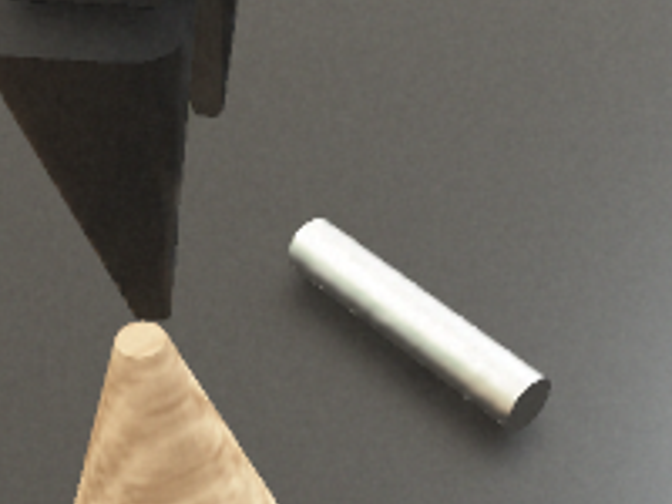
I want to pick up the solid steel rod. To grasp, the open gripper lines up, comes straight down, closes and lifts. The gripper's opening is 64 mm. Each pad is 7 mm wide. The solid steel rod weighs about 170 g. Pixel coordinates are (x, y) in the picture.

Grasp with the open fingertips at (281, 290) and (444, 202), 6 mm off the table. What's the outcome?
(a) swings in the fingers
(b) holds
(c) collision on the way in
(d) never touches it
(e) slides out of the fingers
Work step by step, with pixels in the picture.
Way in: clear.
The fingers overlap it by 12 mm from their tips.
Width at the pads: 17 mm
Once gripped, the pads press on it about 5° from head-on.
Weight: about 170 g
Center of mass: (414, 320), 37 mm horizontally from the middle of where it's gripped
The pads can hold that.
Answer: b
